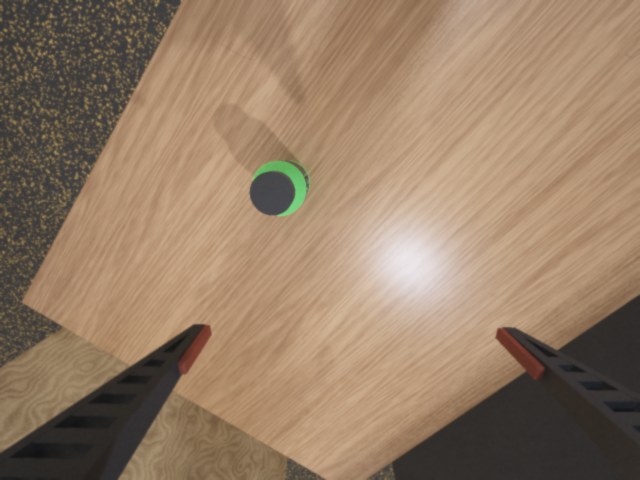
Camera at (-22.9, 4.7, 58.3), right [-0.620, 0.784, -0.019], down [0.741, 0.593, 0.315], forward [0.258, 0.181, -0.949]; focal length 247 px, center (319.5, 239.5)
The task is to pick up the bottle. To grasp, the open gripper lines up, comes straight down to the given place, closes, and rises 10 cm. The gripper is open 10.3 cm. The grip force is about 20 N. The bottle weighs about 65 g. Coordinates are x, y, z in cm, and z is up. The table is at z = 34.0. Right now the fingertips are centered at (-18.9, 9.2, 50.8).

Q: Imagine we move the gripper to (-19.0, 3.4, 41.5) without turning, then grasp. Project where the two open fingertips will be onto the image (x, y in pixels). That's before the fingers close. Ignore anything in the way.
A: (198, 192) and (349, 192)

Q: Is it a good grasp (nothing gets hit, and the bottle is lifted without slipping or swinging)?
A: Yes
